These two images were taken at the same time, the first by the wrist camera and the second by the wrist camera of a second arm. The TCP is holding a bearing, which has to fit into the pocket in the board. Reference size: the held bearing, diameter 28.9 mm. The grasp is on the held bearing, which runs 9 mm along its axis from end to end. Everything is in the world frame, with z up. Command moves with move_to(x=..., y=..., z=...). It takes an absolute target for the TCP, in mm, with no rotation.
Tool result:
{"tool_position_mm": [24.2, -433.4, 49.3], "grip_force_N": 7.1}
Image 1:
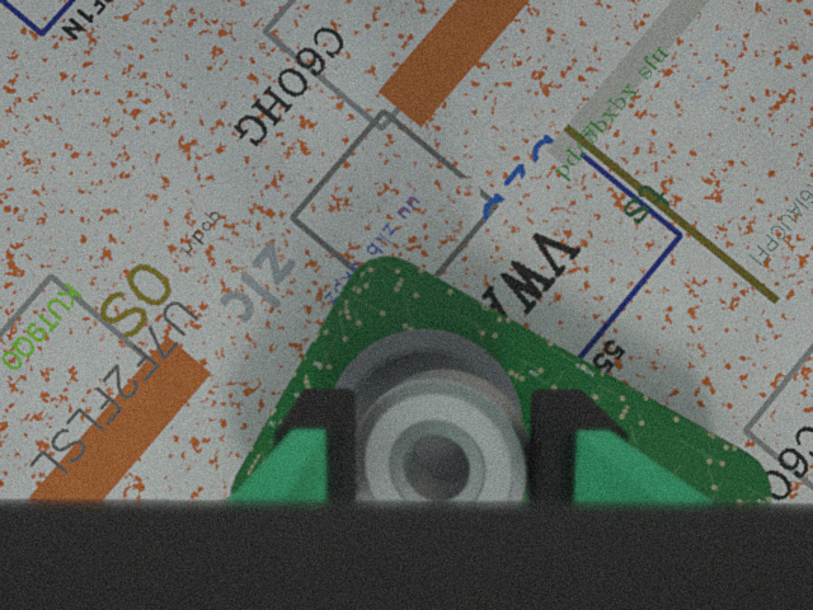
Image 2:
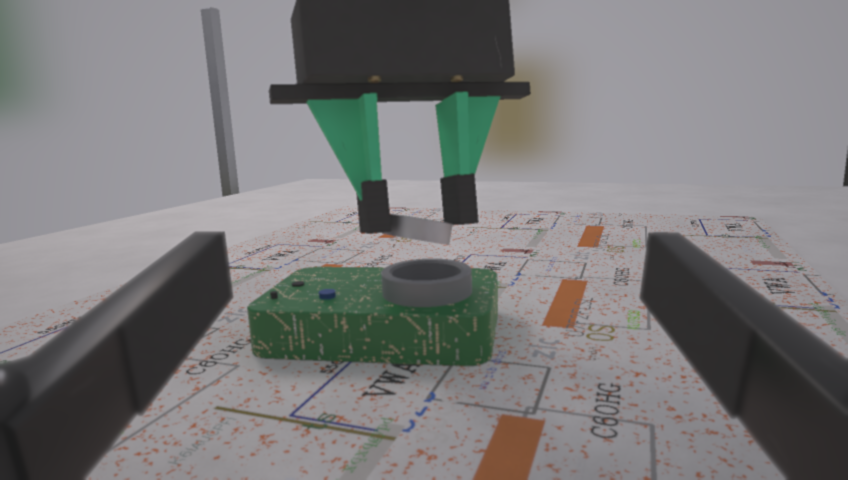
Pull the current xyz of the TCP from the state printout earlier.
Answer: [24.2, -433.4, 49.3]
